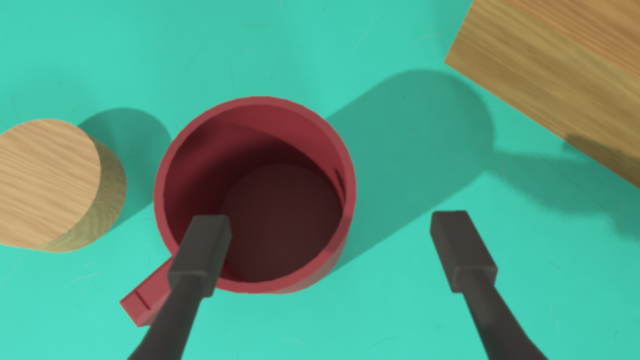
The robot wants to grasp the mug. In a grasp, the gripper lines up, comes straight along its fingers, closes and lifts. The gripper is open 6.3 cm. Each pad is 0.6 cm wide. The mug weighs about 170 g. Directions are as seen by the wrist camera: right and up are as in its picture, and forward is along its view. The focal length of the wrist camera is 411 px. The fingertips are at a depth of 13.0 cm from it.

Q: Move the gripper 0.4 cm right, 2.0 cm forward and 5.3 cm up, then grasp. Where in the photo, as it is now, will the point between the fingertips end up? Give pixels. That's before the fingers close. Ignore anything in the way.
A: [339, 72]

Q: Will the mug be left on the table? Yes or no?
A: Yes
